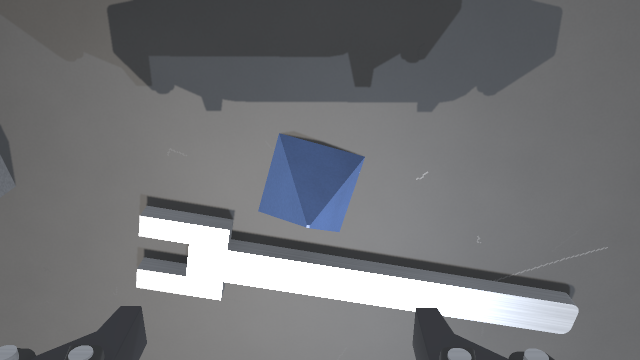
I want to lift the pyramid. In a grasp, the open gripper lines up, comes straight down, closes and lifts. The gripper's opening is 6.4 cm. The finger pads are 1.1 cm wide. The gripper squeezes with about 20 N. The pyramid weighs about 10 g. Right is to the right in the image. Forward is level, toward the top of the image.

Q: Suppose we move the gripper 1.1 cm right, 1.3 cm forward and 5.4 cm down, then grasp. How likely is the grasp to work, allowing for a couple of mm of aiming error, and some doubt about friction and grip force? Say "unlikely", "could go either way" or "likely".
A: could go either way

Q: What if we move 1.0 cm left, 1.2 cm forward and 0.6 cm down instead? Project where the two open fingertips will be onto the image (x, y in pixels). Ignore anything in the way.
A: (102, 268) and (370, 269)
